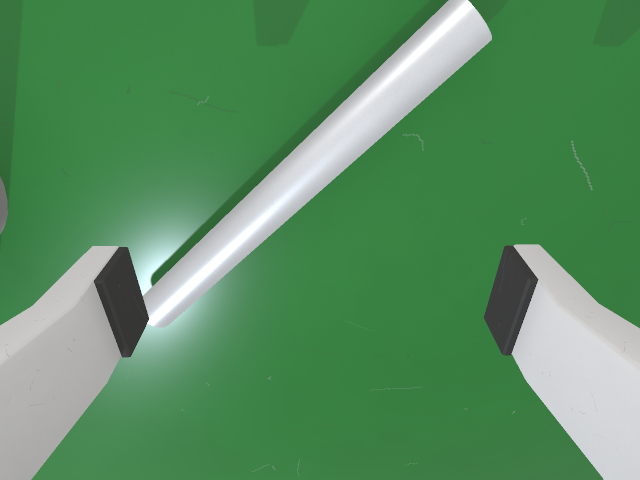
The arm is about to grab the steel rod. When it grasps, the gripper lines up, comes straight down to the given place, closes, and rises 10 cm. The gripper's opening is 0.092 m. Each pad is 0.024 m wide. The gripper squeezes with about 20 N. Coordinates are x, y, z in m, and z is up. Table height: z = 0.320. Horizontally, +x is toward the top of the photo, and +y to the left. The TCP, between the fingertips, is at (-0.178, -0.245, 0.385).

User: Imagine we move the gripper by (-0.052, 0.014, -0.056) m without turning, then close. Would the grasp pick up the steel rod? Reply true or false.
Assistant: false

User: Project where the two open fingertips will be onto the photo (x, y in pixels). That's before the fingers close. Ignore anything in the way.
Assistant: (182, 298) and (389, 297)

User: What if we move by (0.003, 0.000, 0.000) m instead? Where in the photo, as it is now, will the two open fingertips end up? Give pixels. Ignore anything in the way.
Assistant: (137, 275) and (495, 274)

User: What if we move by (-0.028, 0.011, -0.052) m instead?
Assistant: (176, 258) and (404, 257)

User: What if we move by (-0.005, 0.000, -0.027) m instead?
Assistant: (174, 243) and (458, 242)

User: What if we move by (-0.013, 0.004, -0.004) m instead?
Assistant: (141, 311) and (463, 309)

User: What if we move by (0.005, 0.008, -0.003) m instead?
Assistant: (109, 260) and (462, 259)

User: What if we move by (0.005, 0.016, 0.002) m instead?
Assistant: (70, 275) and (437, 273)

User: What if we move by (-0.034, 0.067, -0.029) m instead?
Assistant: (8, 309) and (261, 308)

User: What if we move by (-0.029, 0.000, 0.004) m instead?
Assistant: (158, 370) and (475, 368)
